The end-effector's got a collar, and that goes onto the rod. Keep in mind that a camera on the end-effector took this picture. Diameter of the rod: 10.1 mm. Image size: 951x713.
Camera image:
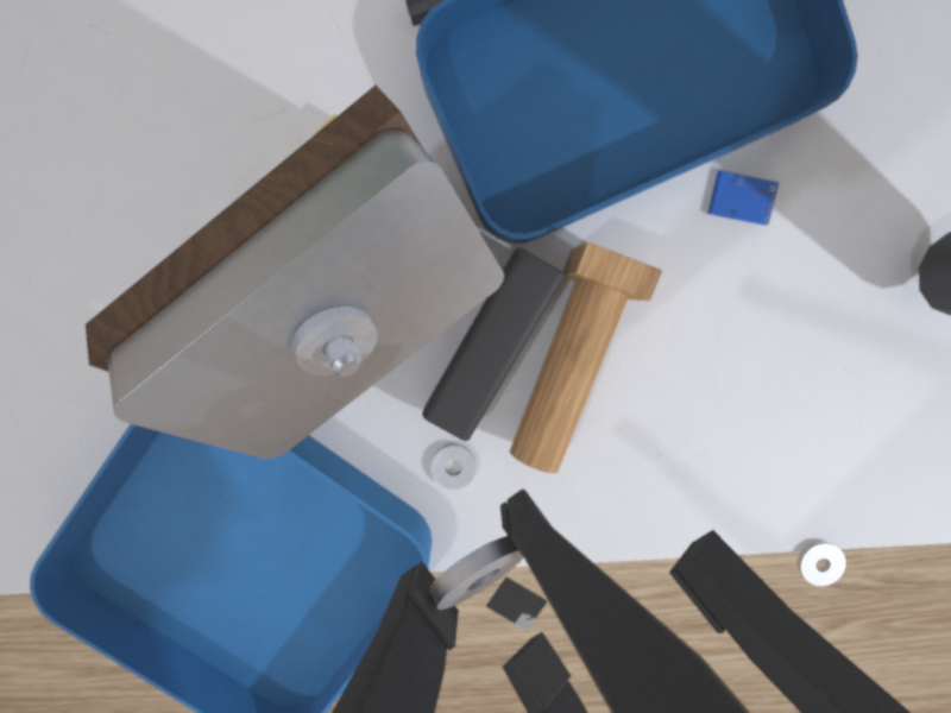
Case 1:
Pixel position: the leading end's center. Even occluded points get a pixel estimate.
(474, 563)
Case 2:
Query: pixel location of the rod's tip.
(349, 368)
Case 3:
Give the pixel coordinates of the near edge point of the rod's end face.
(345, 363)
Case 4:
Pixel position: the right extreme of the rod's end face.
(358, 364)
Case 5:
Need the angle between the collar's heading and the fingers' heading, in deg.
58°
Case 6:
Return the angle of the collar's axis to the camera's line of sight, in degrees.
78°
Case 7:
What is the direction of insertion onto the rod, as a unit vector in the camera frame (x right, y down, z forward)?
[-0.49, -0.70, 0.52]
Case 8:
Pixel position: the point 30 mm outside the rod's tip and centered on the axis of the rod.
(384, 441)
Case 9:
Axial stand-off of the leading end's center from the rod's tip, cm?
6.95 cm
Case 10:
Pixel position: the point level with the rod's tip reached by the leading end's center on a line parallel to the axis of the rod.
(378, 380)
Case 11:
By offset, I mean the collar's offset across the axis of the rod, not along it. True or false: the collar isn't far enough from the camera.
False
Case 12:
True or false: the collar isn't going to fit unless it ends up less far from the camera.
True
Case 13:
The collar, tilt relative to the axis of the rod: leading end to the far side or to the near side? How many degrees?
0°
